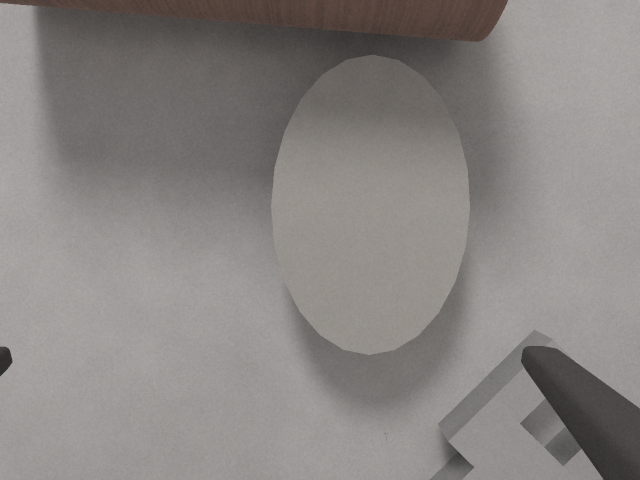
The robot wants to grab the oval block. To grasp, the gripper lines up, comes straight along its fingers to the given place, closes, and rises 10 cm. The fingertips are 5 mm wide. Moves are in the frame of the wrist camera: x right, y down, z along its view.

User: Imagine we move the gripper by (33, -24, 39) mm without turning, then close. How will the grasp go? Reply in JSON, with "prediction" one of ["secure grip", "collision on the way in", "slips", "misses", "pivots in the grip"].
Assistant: {"prediction": "secure grip"}

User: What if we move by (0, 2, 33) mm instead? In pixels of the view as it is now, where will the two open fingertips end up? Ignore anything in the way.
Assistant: (94, 332) and (468, 332)
